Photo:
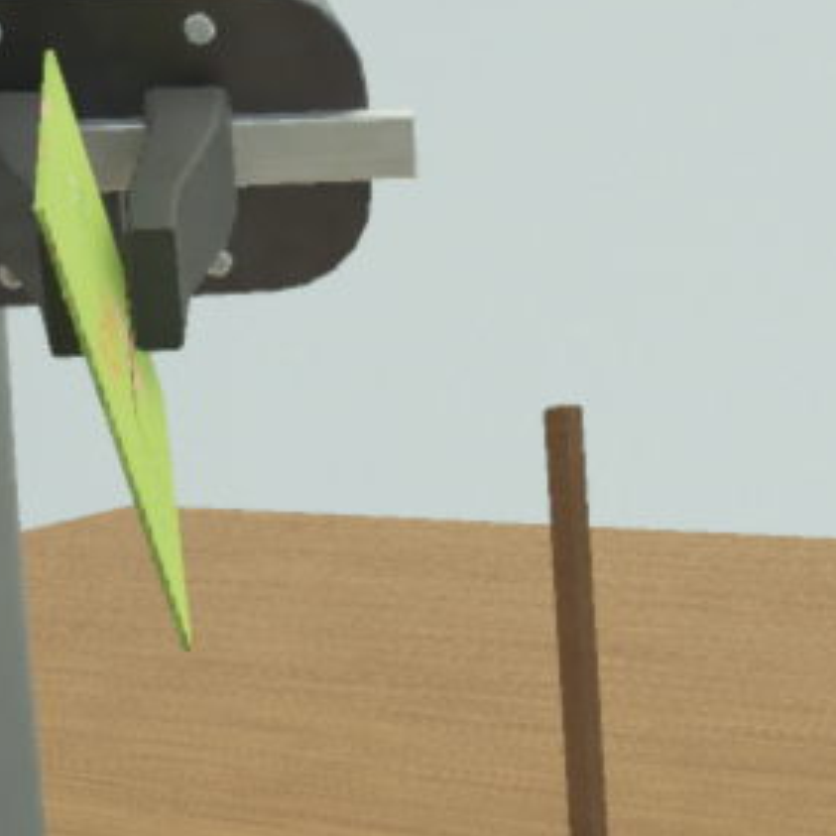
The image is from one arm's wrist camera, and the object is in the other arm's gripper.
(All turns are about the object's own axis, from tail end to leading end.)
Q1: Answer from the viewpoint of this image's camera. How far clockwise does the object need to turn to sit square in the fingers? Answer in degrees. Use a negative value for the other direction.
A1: +11
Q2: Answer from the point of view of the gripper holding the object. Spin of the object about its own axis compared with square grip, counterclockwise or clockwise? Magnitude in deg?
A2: 11 degrees clockwise
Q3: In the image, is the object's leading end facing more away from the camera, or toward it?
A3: Toward
